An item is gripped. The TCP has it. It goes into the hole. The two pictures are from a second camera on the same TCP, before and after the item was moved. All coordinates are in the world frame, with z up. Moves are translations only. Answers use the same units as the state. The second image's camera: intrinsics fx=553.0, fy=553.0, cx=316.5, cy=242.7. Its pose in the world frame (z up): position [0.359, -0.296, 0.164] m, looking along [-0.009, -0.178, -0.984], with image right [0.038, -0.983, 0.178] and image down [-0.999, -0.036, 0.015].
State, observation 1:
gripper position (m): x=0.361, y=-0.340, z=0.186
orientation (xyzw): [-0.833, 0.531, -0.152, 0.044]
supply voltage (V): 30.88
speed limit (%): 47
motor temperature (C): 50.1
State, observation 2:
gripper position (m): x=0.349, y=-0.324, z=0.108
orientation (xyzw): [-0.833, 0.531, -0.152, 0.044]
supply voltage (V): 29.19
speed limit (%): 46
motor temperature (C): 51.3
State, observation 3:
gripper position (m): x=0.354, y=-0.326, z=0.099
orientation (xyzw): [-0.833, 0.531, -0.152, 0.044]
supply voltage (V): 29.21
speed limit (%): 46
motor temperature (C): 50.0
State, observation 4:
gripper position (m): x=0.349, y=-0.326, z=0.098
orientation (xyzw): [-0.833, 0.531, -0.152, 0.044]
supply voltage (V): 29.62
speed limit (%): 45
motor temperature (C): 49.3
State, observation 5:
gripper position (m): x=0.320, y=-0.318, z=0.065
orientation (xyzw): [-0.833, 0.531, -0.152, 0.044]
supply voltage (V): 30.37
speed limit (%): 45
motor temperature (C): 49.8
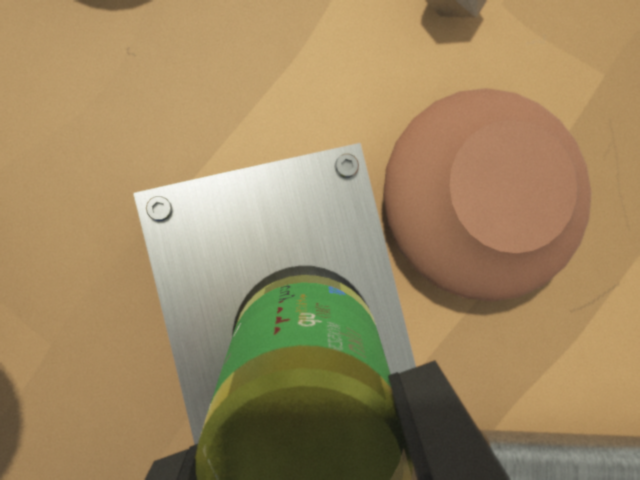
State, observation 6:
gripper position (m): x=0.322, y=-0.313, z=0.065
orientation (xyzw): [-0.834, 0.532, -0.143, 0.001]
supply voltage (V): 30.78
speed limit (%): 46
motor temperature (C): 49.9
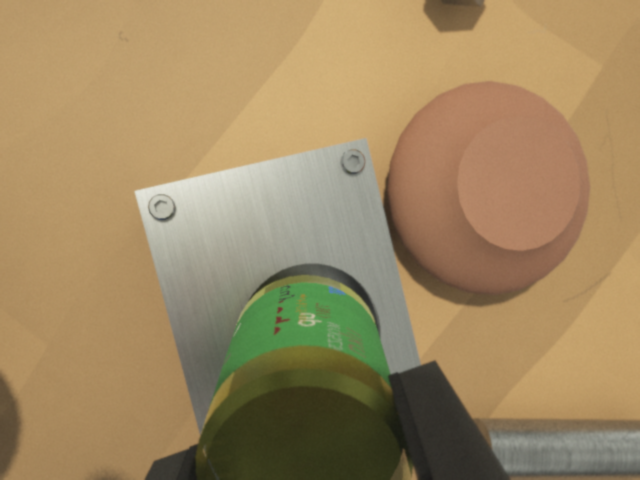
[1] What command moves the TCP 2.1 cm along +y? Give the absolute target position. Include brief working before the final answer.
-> Now at x=0.322, y=-0.313, z=0.065
Move by x=0.000, y=0.021, z=0.000
x: 0.322 + 0.000 = 0.322
y: -0.313 + 0.021 = -0.292
z: 0.065 + 0.000 = 0.065
Answer: x=0.322, y=-0.292, z=0.065

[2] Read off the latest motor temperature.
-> 49.9 C

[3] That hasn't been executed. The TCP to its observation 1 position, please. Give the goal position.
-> x=0.361, y=-0.340, z=0.186
